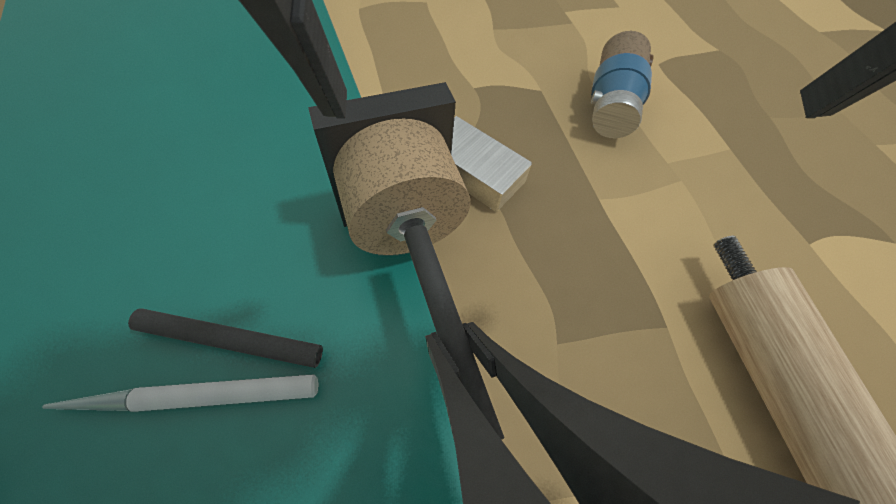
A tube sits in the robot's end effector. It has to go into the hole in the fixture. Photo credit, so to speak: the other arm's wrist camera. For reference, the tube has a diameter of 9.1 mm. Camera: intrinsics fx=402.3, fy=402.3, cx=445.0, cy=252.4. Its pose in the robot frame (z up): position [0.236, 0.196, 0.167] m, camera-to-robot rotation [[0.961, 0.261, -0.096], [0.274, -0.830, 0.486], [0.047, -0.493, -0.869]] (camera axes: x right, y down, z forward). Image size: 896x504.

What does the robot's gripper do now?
Shift the tube 3.3 mm farther from the camera. Then guide it straight in.
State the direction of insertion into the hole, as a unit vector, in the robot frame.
[-0.57, 0.82, 0.00]
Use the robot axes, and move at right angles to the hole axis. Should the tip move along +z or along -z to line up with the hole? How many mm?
-z, 3.4 mm
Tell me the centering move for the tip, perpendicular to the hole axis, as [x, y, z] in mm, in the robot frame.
[0.0, 0.0, -3.4]
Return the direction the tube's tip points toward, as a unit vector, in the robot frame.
[-0.57, 0.82, 0.00]
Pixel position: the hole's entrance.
[411, 226]
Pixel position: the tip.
[415, 232]
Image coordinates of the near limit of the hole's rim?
[409, 220]
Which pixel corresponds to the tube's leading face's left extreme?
[404, 236]
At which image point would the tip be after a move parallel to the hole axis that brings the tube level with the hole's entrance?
[411, 221]
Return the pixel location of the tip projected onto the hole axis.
[415, 237]
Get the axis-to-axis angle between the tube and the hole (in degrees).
0.0°
